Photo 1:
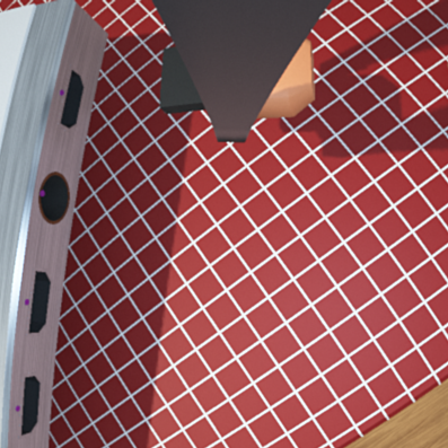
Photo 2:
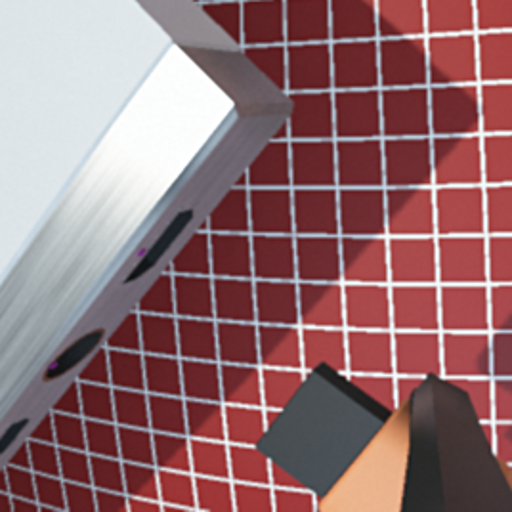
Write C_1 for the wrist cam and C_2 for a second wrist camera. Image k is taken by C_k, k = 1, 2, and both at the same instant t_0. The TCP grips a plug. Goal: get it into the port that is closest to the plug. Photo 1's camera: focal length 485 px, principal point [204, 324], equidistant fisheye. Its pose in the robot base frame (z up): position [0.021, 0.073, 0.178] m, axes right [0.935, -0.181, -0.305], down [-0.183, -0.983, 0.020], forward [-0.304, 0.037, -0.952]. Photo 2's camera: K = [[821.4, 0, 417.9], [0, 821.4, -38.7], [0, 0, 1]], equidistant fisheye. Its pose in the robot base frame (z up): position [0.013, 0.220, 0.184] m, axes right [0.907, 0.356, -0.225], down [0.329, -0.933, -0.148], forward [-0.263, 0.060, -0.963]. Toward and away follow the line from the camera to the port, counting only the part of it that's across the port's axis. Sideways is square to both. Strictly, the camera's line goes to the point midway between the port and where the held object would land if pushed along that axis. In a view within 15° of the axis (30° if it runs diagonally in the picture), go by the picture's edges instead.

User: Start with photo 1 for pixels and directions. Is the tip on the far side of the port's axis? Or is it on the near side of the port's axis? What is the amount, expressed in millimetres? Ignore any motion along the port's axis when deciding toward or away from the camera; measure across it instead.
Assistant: Near side, 7 mm
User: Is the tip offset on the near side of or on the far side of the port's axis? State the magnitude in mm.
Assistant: Near side, 7 mm
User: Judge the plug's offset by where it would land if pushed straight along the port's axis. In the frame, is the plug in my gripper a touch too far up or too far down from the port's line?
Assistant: up
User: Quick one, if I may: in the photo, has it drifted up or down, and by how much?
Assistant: Up, 4 mm
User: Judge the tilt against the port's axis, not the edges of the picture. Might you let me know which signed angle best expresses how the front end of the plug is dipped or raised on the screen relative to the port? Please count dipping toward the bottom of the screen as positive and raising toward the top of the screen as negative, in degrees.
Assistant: +6°
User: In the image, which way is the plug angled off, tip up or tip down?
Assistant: Tip down
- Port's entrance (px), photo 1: [73, 100]
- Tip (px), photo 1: [166, 83]
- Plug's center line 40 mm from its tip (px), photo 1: [303, 70]
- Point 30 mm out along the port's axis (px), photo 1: [152, 95]
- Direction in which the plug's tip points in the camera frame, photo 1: [-0.95, -0.04, 0.31]
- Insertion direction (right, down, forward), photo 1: [-0.94, -0.15, 0.30]
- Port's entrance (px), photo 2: [161, 245]
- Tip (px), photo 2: [291, 401]
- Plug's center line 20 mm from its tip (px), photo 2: [384, 469]
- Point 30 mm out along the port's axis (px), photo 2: [273, 358]
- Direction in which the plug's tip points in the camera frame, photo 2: [-0.81, -0.53, 0.27]
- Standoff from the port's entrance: 38 mm
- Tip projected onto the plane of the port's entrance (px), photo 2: [141, 250]
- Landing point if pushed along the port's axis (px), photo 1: [61, 91]
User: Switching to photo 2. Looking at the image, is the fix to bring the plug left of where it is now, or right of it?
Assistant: The fix is to bring it right.
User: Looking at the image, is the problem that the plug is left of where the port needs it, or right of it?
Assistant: It's left of it.
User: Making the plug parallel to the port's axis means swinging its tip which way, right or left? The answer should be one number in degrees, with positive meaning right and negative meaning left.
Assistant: 5
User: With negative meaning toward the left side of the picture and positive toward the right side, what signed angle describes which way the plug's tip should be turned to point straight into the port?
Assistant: +5°
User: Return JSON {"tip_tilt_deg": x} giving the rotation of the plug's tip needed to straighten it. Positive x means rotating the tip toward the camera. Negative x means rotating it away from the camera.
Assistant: {"tip_tilt_deg": 3}
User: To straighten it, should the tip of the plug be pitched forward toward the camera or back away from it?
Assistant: The tip should be pitched forward toward the camera.
